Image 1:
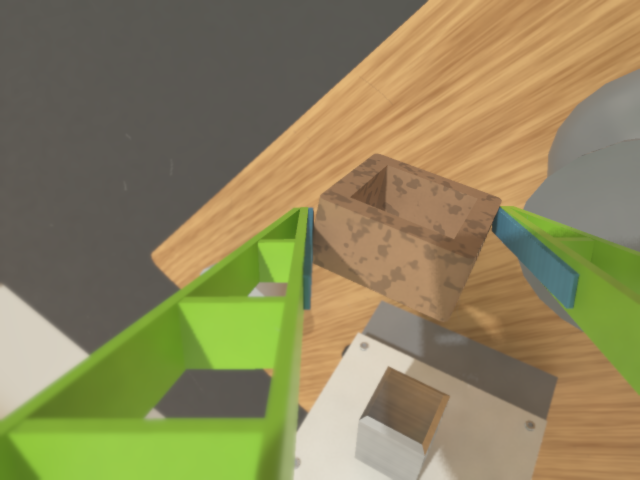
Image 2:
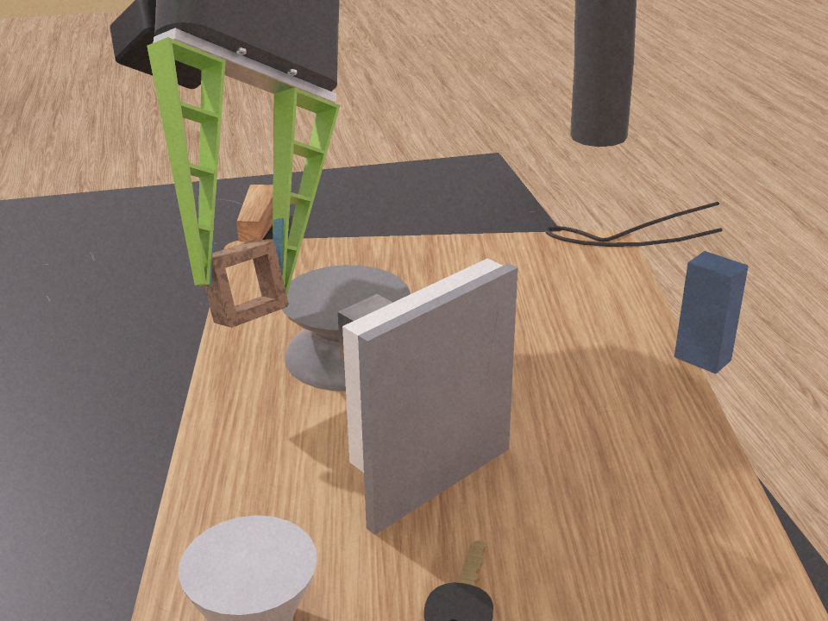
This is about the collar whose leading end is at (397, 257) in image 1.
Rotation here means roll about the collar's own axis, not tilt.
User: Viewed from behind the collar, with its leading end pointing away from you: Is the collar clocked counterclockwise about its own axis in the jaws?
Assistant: No

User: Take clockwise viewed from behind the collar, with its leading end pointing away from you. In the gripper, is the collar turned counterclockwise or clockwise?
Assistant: Clockwise
